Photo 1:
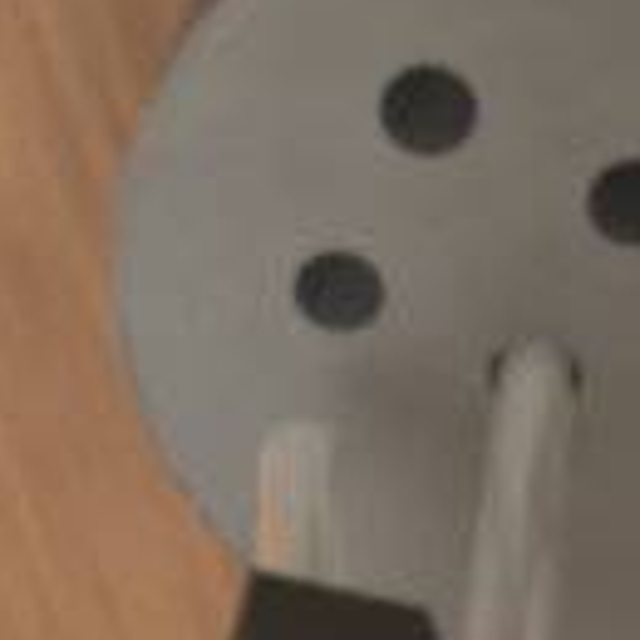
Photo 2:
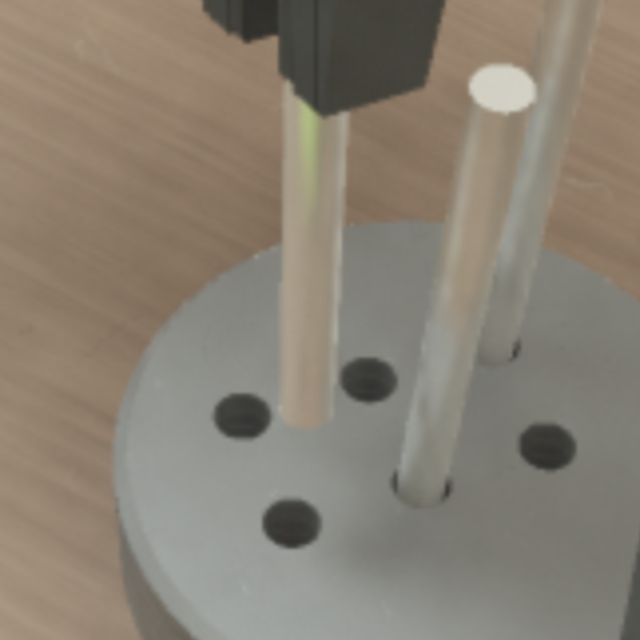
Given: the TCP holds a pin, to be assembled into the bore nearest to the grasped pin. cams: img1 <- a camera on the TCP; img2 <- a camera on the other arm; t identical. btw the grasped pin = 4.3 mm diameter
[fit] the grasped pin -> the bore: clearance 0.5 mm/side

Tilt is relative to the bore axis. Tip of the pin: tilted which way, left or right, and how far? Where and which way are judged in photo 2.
3° to the right
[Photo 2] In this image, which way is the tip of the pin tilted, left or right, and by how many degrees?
Right, 3 degrees
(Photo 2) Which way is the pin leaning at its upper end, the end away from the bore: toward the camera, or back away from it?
Back away from it
